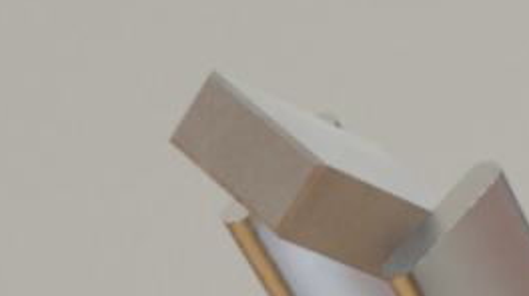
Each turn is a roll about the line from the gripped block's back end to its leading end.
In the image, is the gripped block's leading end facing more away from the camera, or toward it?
toward
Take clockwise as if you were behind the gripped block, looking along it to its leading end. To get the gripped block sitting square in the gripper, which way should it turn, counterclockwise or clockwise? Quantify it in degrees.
clockwise, 17 deg
